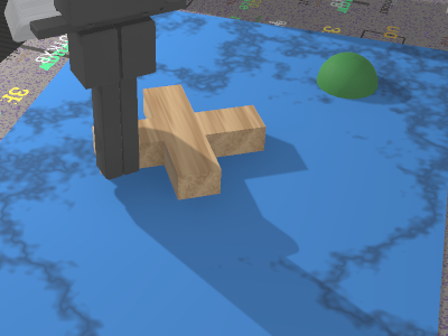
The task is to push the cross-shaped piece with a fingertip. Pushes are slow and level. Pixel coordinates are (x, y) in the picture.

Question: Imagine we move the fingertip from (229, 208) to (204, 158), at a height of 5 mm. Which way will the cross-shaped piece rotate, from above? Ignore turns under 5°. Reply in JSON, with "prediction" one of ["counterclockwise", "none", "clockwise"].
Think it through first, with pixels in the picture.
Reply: In the picture, it goes mostly up.
The center of mass is at (179, 138). Projected to the push's height, it's at (179, 145).
The push's line passes right of the center of mass.
Pushing up, right of the center of mass, turns it counterclockwise.
Answer: {"prediction": "counterclockwise"}
